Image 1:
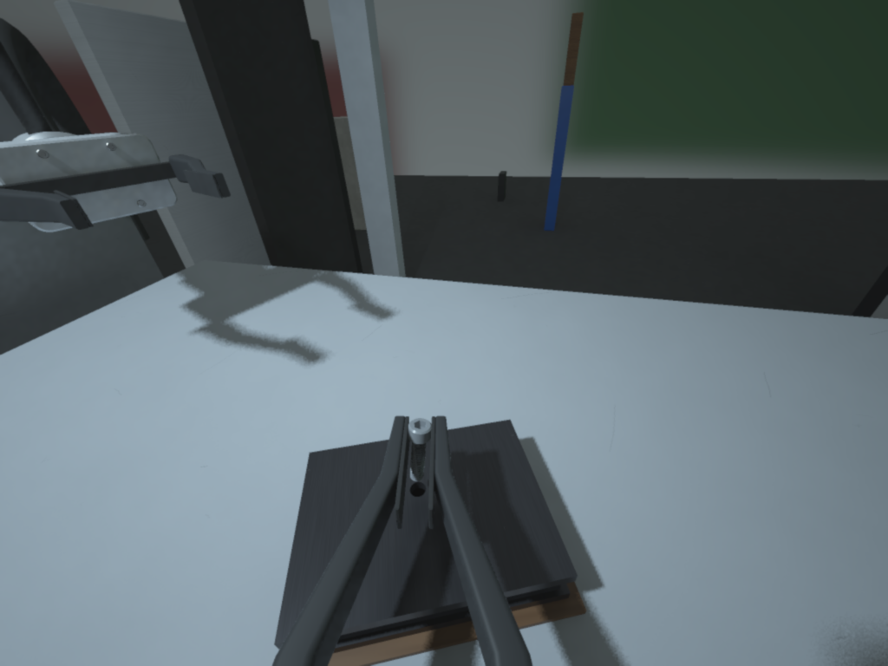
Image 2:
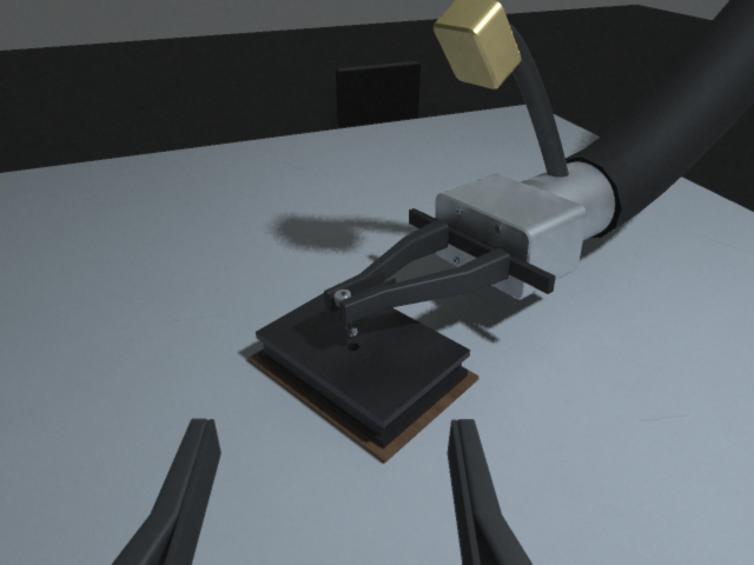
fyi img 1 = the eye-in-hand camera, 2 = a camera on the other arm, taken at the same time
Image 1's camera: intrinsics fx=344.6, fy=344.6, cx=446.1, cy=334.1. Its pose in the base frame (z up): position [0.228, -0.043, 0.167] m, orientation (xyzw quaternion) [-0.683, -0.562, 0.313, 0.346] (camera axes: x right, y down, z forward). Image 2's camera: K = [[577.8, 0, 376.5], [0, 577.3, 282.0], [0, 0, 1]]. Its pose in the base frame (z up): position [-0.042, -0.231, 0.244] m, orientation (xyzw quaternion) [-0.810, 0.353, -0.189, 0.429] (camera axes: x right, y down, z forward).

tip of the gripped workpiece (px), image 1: (416, 475)
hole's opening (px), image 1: (417, 489)
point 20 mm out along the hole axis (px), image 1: (413, 461)
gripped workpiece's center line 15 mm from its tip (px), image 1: (418, 449)
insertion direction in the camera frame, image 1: [0.04, 0.82, 0.57]
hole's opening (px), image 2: (353, 346)
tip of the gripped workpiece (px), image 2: (352, 333)
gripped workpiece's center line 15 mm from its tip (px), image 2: (346, 312)
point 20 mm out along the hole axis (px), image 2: (352, 319)
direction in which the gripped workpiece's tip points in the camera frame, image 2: [0.19, 0.82, 0.54]
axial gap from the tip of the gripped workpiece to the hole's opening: 10.0 mm
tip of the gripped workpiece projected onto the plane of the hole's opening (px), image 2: (353, 346)
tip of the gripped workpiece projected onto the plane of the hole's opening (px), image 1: (418, 489)
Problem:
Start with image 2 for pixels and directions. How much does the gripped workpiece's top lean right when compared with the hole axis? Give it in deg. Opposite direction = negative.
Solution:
-11
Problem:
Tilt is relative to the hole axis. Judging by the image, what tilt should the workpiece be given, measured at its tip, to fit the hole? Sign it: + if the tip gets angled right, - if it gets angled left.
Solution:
-11°
